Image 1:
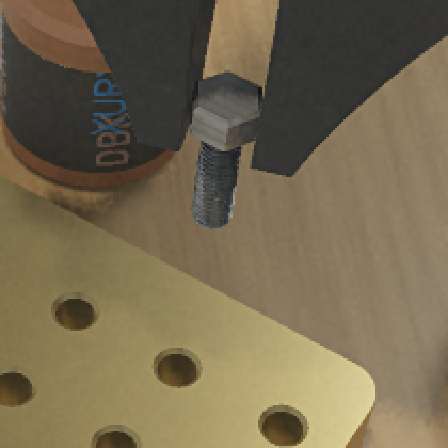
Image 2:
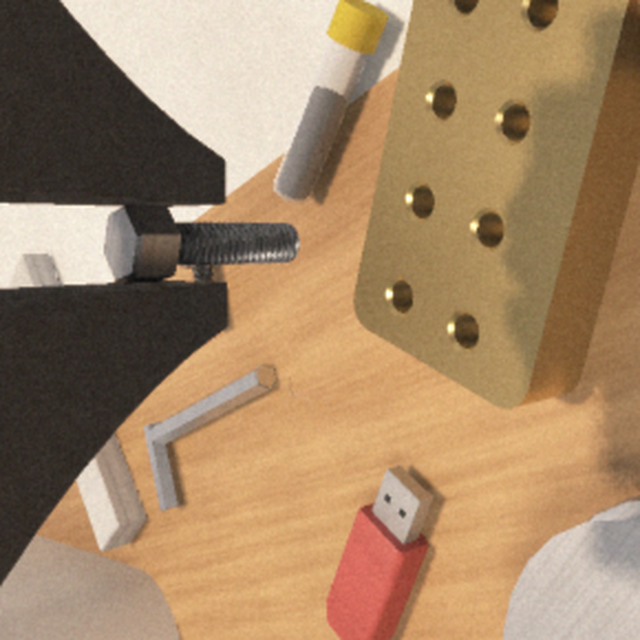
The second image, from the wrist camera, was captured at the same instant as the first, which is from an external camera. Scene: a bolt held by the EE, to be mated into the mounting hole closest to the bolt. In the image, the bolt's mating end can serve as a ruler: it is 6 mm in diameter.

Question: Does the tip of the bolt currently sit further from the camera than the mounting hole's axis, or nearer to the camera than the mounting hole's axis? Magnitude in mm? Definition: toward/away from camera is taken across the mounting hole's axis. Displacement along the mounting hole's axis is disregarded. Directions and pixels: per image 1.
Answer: 2.3 mm nearer
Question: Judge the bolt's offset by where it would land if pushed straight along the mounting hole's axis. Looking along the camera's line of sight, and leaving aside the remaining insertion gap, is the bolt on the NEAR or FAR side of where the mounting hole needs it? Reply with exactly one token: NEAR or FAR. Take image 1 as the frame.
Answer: NEAR
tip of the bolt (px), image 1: (211, 214)
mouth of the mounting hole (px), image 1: (177, 367)
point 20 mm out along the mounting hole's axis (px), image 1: (188, 293)
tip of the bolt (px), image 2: (288, 242)
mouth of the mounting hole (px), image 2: (487, 229)
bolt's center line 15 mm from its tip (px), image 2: (194, 243)
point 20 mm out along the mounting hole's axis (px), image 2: (407, 229)
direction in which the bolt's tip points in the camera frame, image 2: [0.66, -0.02, 0.75]
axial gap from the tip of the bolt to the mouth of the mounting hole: 42.0 mm
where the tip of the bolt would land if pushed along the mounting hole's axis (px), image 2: (479, 240)
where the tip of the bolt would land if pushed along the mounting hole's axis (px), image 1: (186, 379)
